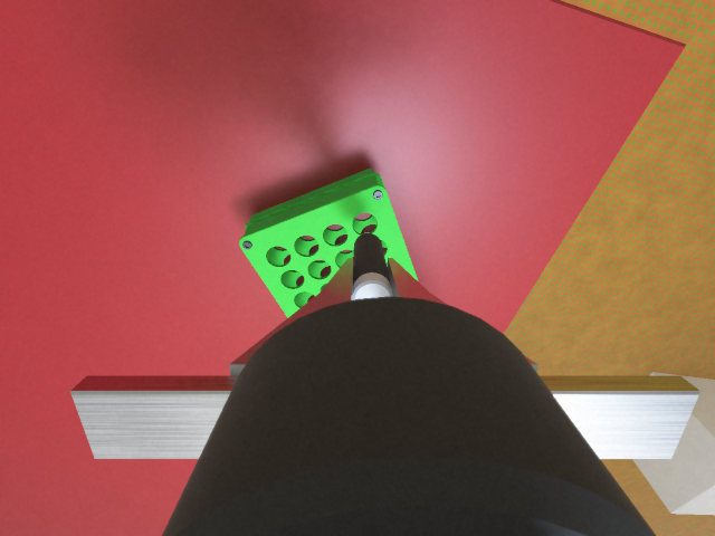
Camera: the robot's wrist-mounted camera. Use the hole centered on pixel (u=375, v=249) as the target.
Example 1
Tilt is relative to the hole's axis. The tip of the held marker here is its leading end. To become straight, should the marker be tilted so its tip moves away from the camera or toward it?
It should be tilted so its tip moves toward the camera.

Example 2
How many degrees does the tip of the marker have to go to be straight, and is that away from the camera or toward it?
13°, toward the camera

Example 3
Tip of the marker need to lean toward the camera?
Yes

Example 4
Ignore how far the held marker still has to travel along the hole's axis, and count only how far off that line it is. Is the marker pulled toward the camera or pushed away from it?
pulled

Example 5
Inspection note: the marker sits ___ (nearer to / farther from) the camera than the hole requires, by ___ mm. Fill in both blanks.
Nearer to, 15.2 mm

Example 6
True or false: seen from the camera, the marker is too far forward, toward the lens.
True

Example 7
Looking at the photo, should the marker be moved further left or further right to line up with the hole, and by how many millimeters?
Further right, 3.1 mm

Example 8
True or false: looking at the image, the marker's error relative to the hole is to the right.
False
